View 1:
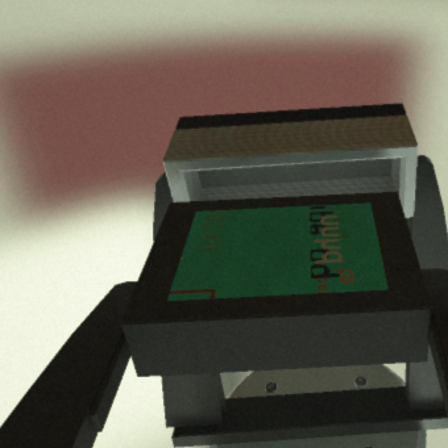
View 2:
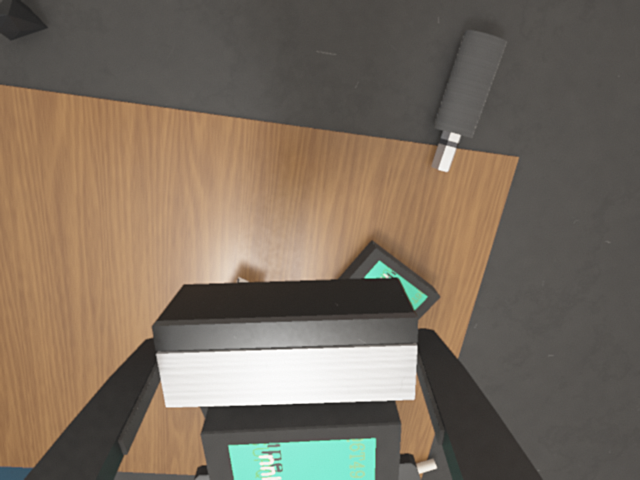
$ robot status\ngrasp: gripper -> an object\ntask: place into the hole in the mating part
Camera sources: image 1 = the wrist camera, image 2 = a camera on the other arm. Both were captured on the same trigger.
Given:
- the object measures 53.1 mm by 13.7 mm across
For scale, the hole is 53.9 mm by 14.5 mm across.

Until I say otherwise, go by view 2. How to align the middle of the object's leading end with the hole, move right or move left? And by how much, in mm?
1.9 mm left

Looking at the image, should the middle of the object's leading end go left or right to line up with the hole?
Left

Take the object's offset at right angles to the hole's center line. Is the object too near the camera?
Yes

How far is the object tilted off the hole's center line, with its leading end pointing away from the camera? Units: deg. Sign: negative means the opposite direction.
-4.9

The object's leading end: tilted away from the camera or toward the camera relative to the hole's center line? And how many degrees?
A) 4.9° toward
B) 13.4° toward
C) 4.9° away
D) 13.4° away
A

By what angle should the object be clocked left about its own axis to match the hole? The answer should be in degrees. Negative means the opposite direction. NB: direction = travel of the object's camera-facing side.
1.0

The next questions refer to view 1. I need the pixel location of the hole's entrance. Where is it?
(294, 191)

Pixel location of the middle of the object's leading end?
(286, 220)

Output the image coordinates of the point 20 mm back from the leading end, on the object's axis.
(283, 274)

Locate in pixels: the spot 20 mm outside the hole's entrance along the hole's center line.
(293, 243)

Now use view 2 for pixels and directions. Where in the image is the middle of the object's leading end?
(301, 408)

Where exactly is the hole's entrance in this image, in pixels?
(292, 375)

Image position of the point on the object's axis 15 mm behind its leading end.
(304, 446)

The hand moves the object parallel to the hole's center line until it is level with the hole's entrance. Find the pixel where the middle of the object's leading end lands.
(299, 379)

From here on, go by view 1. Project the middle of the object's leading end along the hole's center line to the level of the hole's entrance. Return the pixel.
(287, 197)

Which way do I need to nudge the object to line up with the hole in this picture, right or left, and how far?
Right, 1.8 mm

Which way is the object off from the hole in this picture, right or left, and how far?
Left, 1.8 mm
